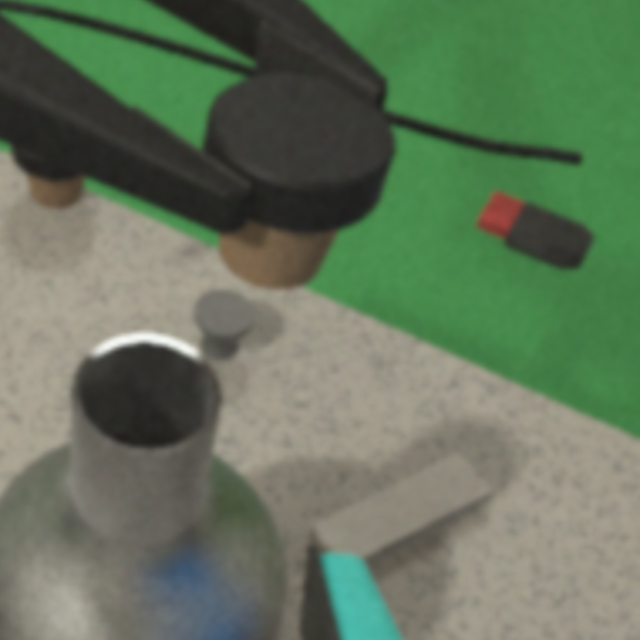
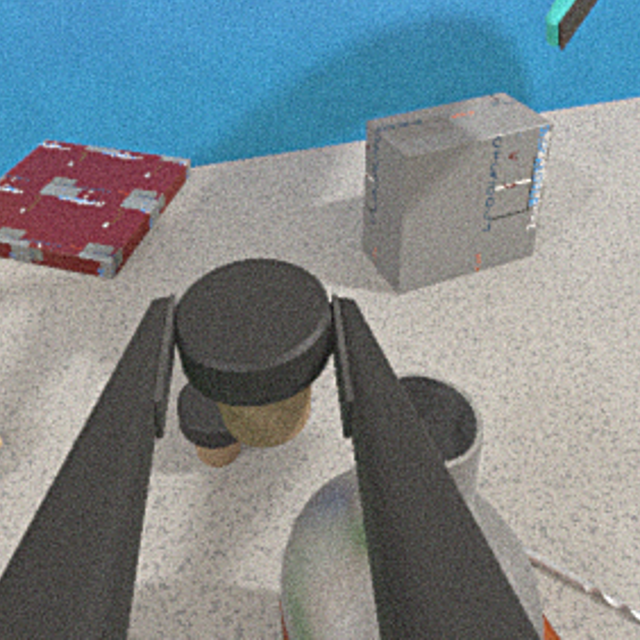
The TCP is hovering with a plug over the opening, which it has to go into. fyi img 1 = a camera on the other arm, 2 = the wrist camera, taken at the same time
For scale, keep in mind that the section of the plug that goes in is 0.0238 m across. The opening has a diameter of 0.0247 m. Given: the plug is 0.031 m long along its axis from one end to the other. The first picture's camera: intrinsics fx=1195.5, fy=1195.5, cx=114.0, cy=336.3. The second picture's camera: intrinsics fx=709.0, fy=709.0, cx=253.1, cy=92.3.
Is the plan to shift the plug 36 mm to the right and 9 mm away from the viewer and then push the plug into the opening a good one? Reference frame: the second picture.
No. Tilt the plug's rear end 5° to the right, pivoting on its bottom. Then make that move, and guide it straight in.
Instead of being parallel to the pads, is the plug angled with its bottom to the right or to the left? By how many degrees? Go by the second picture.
Right, 7°
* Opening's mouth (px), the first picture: (146, 392)
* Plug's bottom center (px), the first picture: (270, 254)
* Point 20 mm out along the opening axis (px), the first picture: (152, 321)
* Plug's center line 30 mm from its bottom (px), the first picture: (302, 127)
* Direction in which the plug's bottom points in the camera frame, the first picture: [-0.09, 0.69, 0.72]
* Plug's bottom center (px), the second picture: (267, 409)
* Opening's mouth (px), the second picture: (423, 416)
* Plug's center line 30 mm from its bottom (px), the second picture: (250, 308)
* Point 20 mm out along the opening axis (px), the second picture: (429, 353)
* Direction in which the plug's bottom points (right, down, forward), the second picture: [0.12, 0.90, 0.42]
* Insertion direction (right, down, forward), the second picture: [0.04, 0.91, 0.42]
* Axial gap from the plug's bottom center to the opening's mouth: 8 mm
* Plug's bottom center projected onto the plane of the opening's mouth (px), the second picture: (267, 433)
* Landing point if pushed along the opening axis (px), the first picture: (265, 281)
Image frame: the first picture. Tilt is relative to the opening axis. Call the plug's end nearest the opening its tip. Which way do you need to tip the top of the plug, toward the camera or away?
toward
